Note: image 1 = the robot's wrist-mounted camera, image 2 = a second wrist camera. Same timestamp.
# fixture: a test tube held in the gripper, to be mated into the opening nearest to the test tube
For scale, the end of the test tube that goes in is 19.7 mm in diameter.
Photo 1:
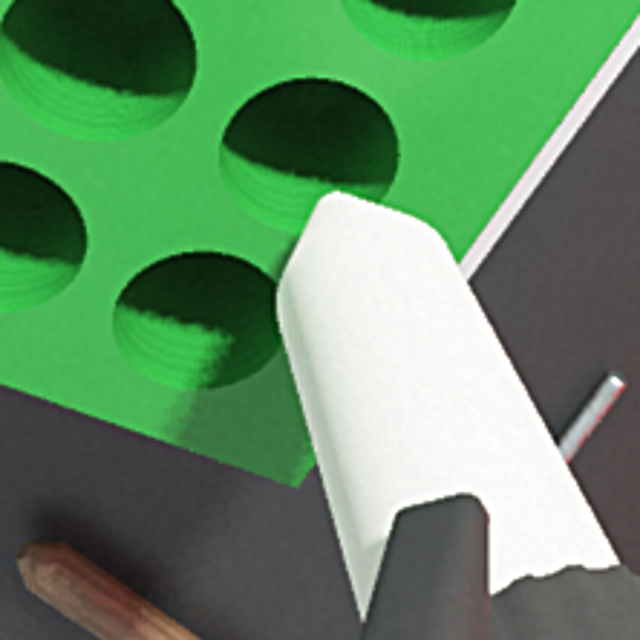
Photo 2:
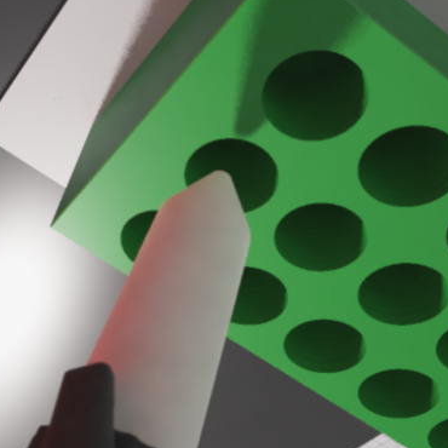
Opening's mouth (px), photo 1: (310,157)
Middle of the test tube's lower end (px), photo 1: (334,210)
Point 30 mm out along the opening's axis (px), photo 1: (314,304)
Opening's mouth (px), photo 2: (230,177)
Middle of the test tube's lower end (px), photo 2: (220,179)
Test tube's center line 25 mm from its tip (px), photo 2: (193,254)
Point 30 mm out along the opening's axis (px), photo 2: (227,266)
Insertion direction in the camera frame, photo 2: [0.16, -0.51, 0.84]
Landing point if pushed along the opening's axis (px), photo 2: (221,163)
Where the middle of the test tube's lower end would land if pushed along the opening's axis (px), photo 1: (332,182)
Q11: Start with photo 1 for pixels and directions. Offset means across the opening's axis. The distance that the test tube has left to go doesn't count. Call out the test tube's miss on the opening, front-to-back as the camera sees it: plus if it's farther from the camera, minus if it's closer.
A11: +4 mm
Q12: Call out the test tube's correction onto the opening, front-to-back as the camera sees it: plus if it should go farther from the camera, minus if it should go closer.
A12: -4 mm
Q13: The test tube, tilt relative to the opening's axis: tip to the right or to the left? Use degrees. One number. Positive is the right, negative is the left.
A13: -10
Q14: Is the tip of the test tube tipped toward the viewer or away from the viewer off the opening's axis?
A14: Away
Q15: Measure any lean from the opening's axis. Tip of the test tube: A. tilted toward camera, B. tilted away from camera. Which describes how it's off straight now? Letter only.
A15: B
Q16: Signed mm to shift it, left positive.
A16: 3 mm
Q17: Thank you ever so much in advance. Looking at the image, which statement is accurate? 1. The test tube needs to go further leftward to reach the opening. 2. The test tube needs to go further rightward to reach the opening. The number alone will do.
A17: 1
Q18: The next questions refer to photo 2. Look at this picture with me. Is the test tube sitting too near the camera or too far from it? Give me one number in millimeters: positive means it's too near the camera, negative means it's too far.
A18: +4 mm
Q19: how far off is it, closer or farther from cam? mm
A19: closer, 4 mm
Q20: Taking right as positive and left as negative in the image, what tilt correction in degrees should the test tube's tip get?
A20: -10°
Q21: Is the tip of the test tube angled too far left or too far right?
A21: Too far right
